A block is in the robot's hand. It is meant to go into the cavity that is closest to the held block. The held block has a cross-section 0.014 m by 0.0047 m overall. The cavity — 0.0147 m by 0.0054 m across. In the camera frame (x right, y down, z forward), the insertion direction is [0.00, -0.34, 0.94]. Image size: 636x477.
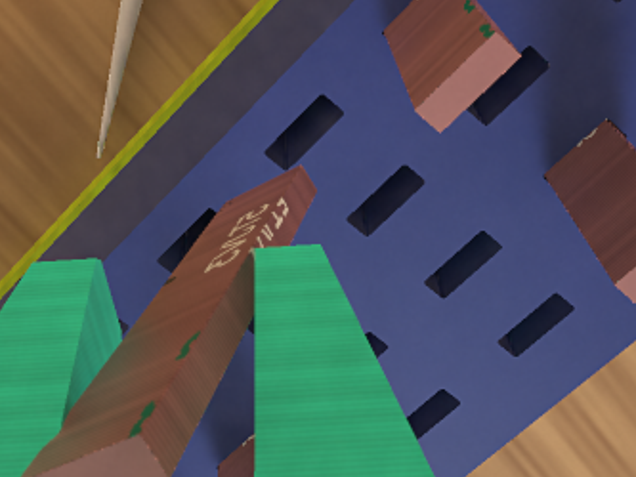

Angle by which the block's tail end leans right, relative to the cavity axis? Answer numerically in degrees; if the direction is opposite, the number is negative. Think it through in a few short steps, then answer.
Tip at (270, 197)
50 mm back along its center line: (137, 407)
If it were straight, that would be at (267, 454)
The difference has a component of 128.7 px left
At about 10.66 px/mm, that's 128.7 / 10.66 = 12.1 mm
Its tail end leans asin(12.1 / 50) = 14° that way, so its tip points right
=> -14
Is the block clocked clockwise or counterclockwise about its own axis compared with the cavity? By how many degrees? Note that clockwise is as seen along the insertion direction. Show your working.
Across its tip, its midline runs from (261, 183) to (278, 210)
Matched to the cavity, that would run from (258, 186) to (281, 208)
So it's rolled about 16° clockwise
=> clockwise, 16°
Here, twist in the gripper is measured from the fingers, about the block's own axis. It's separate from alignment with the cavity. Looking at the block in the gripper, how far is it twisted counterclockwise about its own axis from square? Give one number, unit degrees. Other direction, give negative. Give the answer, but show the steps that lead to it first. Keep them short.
Across its tip, its midline runs from (261, 183) to (278, 210)
Square in the fingers, that would run from (268, 182) to (271, 212)
So it's rolled about 28° counterclockwise
=> 28
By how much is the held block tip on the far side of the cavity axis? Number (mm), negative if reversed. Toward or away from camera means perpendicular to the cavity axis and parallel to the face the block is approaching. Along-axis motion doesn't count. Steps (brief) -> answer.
Tip at (270, 197), cavity at (303, 133)
Gap along the axis ≈ 18.6 mm
Pushed straight in, it lands at (270, 143)
Its miss has a component of 9.8 px farther from the camera
Scale that way ≈ 5.43 px/mm
Offset = 9.8 / 5.43 = 1.8 mm
=> 1.8
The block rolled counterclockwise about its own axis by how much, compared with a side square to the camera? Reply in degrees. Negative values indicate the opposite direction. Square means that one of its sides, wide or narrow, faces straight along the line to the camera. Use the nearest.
-29
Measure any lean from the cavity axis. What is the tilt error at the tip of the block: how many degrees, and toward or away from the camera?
5° away from the camera
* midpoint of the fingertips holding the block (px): (186, 291)
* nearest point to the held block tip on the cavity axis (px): (307, 185)
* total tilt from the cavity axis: 15°
